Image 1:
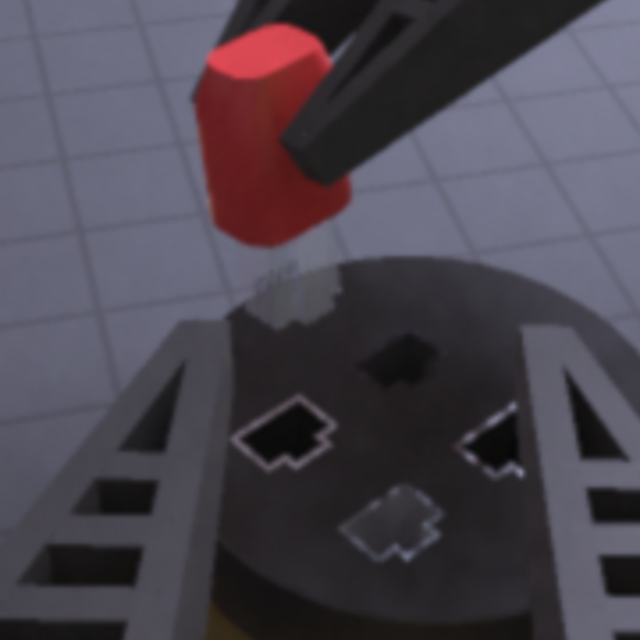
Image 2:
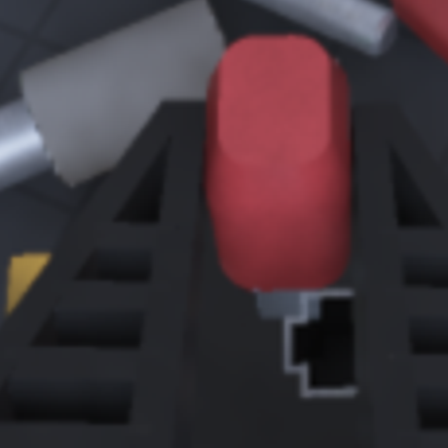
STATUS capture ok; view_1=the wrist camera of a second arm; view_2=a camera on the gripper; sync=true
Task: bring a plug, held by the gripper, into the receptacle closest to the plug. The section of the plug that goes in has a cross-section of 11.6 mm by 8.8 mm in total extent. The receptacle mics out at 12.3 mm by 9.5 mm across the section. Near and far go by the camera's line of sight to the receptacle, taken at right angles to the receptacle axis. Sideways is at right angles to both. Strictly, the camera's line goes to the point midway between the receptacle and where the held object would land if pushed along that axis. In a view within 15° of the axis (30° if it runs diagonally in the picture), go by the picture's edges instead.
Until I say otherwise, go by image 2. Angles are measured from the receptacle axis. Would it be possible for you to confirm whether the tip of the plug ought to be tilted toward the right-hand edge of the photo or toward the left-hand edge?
It ought to be tilted toward the right-hand edge.

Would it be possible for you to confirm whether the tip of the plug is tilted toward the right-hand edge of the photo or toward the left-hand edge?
It is tilted toward the left-hand edge.

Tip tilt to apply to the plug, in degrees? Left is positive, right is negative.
-7°

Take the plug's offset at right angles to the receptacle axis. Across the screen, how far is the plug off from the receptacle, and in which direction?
2 mm to the left
